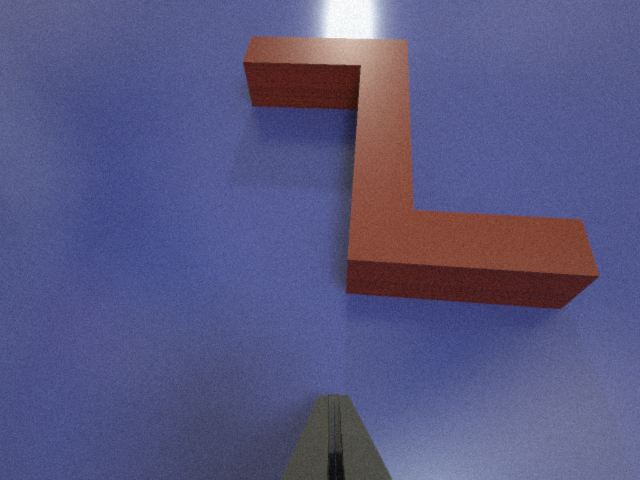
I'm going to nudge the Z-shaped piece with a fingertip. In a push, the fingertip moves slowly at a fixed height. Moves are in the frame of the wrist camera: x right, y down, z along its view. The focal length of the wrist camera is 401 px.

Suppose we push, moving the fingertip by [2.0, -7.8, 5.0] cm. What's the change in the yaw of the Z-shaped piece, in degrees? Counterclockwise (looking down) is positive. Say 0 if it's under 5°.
0
